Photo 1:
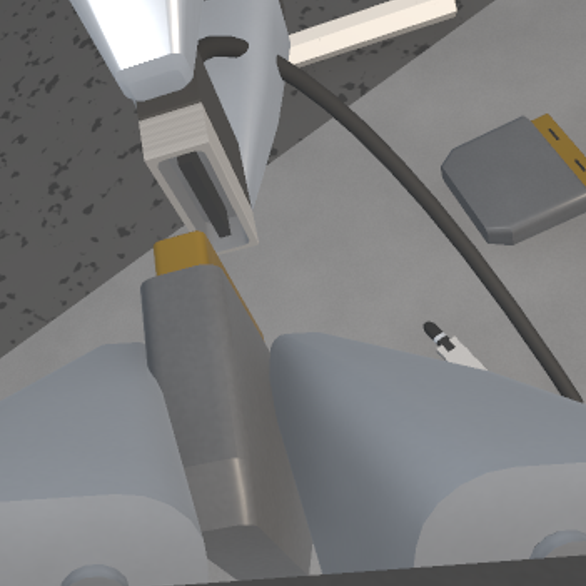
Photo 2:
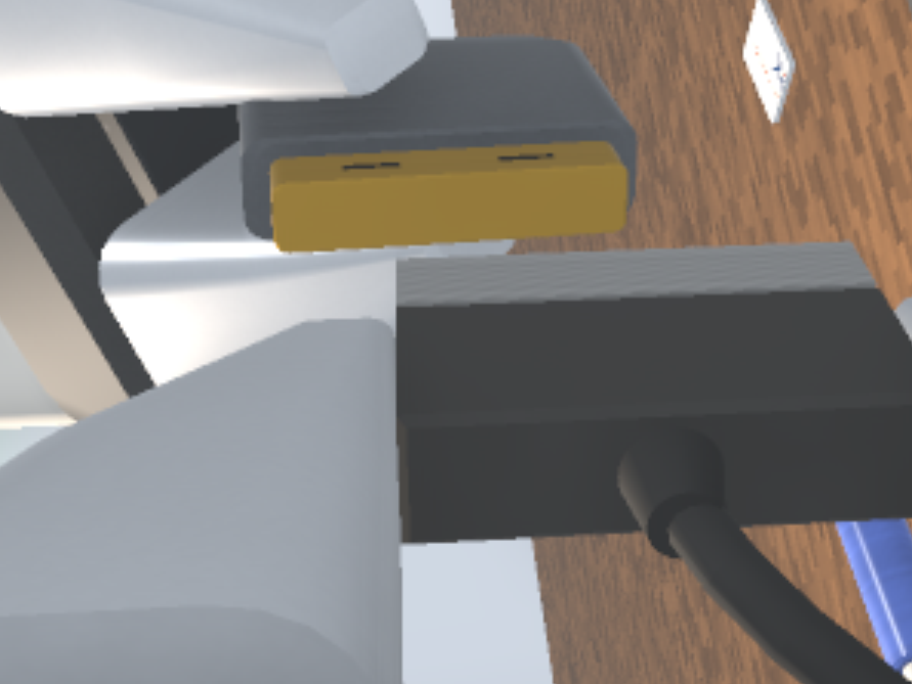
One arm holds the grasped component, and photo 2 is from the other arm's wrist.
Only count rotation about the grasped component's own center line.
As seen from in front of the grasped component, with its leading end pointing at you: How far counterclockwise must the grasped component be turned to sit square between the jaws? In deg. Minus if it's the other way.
22

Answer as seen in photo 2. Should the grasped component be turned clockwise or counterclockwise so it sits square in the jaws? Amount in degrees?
Counterclockwise, 22°
